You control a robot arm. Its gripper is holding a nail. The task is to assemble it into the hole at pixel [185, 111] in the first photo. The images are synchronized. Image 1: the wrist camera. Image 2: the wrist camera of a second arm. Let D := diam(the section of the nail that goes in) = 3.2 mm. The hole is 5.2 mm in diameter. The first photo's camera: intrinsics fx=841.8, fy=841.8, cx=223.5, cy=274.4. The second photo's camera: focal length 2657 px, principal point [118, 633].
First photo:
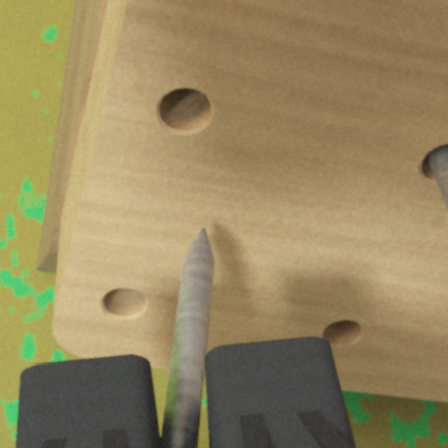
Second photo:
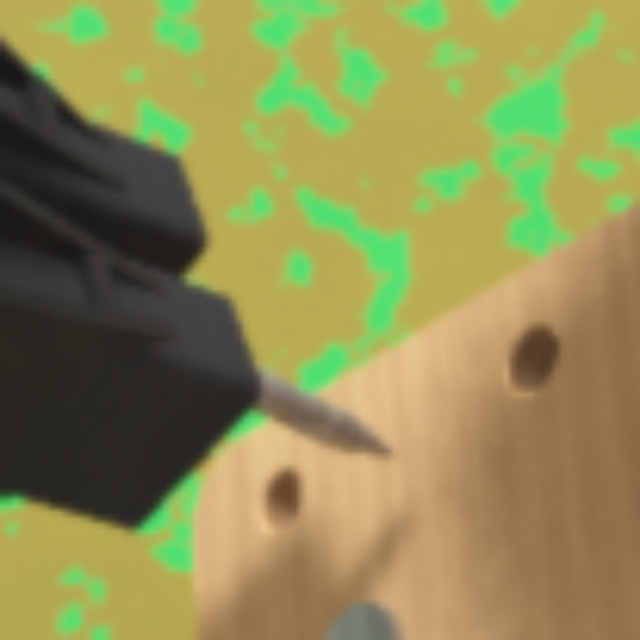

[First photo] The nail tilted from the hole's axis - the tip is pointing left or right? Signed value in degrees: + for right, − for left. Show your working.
Tip at [202, 229]
20 mm back along its center line: [185, 379]
If it were straight, that would be at [216, 378]
The difference has a component of 30.3 px left
At about 10.94 px/mm, that's 30.3 / 10.94 = 2.8 mm
Its rear end leans asin(2.8 / 20) = 8° that way, so its tip points right
Answer: 8

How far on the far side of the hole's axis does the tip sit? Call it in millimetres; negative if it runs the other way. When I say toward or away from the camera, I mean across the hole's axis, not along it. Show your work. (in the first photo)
The first photo: tip at [202, 229], hole at [185, 111]
The second photo: tip at [392, 455], hole at [530, 359]
Let g be the gap along the axis, d the offset away from the first photo's camera, and s the offset to the right in the first photo
s ≈ 0.8 mm
In the first photo it looks 12.5 mm out along the axis: 0.58 g + 0.82 d - 0.01 s = 12.5
In the second photo it looks 11.0 mm across the axis (down is positive): 0.86 d + 0.52 s = 11.0
Solving: g = 4.2 mm, d = 12.3 mm
Answer: 12.3

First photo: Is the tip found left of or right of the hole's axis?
right
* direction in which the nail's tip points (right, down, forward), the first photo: [0.06, -0.72, 0.69]
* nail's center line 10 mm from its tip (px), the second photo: [292, 407]
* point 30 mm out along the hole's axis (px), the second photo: [231, 236]
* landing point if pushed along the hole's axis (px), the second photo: [432, 469]
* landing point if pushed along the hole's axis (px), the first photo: [200, 202]
